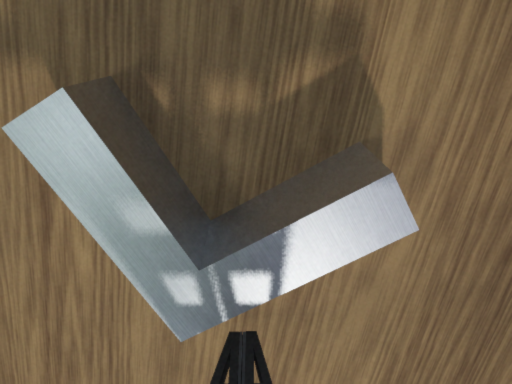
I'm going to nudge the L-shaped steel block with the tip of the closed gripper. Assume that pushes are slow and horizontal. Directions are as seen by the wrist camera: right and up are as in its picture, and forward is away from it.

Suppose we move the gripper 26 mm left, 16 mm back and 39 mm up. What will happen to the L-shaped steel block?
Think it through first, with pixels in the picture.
The push goes from (243, 336) to (169, 243).
In the picture, it goes mostly up.
The center of mass is at (213, 215). Projected to the push's height, it's at (214, 210).
The push's line passes left of the center of mass.
Pushing up, left of the center of mass, turns it clockwise.
Answer: It slides, and turns clockwise by about 25° (seen from above).
